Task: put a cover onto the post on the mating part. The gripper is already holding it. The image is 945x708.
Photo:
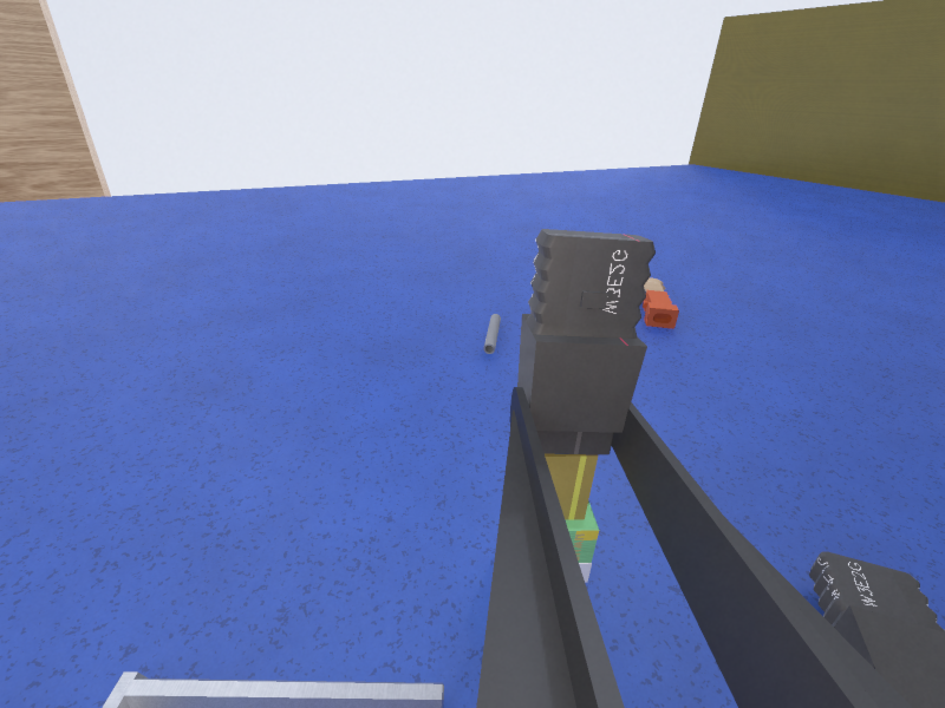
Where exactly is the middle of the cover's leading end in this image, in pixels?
(561,442)

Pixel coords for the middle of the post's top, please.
(560,448)

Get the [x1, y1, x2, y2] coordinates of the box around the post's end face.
[523, 439, 598, 456]

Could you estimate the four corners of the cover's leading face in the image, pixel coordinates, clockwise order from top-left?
(515,430), (597,432), (610,455), (521,454)

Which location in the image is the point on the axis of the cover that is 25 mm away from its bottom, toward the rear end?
(574,366)

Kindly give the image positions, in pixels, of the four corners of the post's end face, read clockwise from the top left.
(523,440), (591,439), (598,455), (526,456)

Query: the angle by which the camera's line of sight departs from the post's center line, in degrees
51°

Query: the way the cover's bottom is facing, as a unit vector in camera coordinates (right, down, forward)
[-0.07, 0.92, 0.38]

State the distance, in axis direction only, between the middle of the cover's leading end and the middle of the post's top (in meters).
0.0023 m

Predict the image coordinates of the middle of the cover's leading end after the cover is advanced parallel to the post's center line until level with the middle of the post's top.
(560,448)

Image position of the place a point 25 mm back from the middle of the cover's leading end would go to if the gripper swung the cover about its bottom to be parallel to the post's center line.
(573,371)

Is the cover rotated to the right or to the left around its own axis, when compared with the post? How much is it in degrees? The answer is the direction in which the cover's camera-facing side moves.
0°

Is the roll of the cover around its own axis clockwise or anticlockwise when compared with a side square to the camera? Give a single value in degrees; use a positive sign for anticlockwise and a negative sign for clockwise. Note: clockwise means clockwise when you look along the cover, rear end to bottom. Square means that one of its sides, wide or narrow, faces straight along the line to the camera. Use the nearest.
19

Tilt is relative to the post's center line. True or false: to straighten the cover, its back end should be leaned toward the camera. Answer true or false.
true

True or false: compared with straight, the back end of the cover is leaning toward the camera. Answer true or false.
false
